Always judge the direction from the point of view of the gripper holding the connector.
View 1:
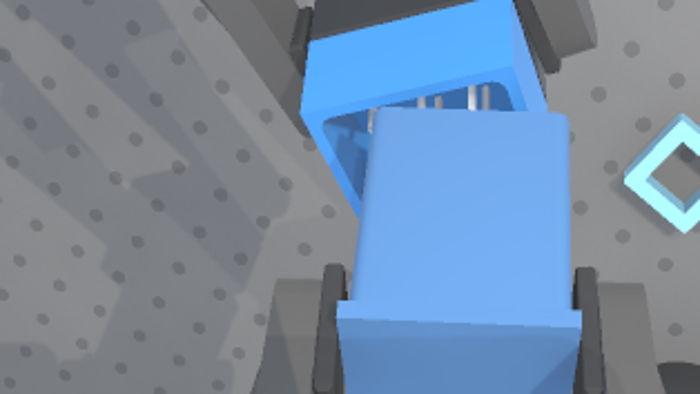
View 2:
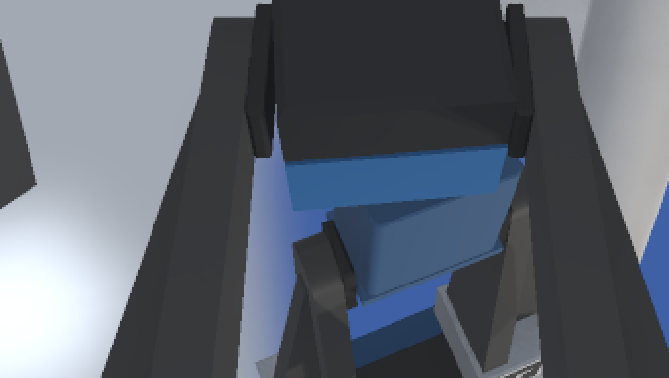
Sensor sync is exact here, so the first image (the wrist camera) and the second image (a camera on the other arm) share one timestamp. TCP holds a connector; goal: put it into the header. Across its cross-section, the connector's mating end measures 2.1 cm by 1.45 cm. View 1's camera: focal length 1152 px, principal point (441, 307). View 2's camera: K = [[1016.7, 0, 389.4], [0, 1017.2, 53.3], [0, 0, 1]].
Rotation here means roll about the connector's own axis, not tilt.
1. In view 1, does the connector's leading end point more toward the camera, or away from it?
Away
